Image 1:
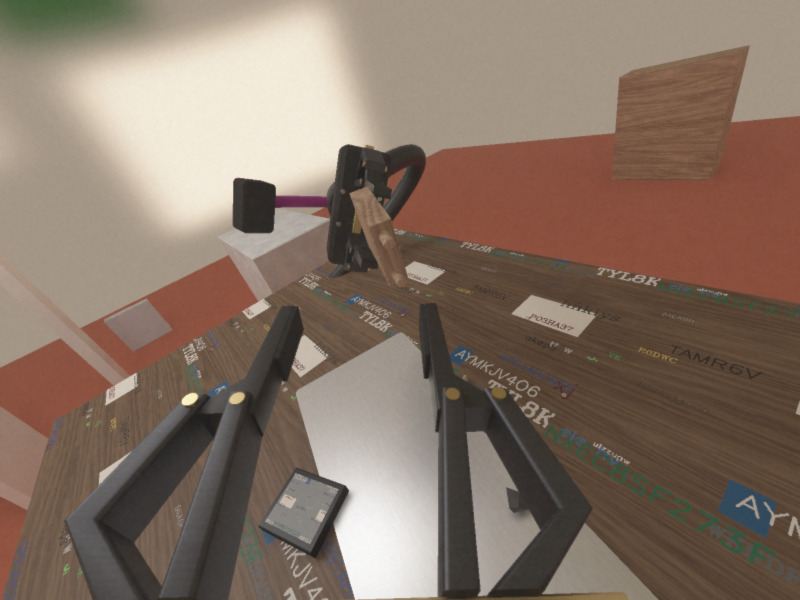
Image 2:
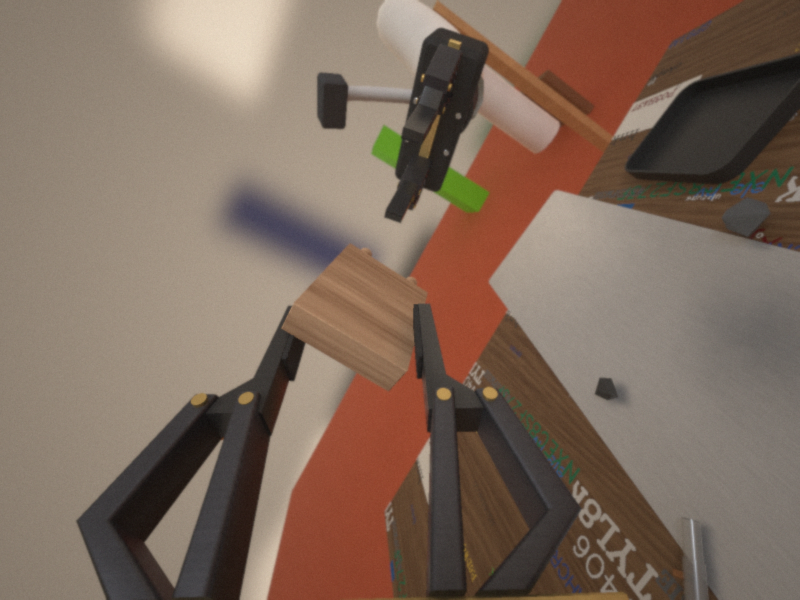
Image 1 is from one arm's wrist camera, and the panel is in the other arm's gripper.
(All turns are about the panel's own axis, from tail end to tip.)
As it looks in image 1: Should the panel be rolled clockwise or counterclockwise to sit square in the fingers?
Clockwise
